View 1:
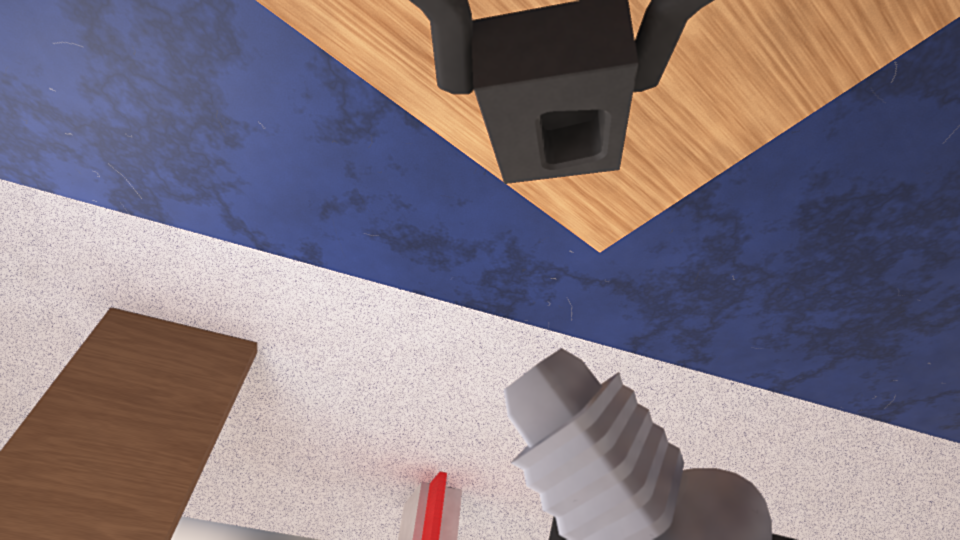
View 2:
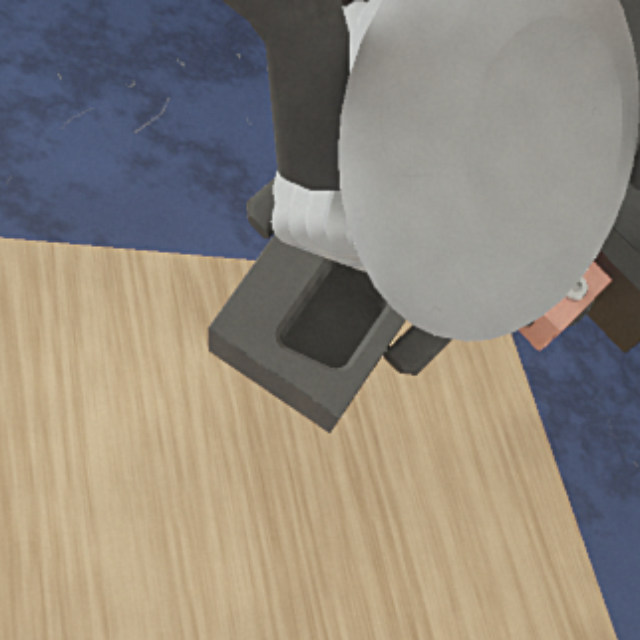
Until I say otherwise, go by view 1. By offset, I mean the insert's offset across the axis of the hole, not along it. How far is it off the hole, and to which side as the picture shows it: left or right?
11.7 mm to the left

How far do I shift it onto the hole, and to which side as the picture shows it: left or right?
11.7 mm to the right

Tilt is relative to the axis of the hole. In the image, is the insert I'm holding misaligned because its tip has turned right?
No

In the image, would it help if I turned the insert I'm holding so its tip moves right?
Yes

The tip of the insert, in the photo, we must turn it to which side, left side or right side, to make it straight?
right
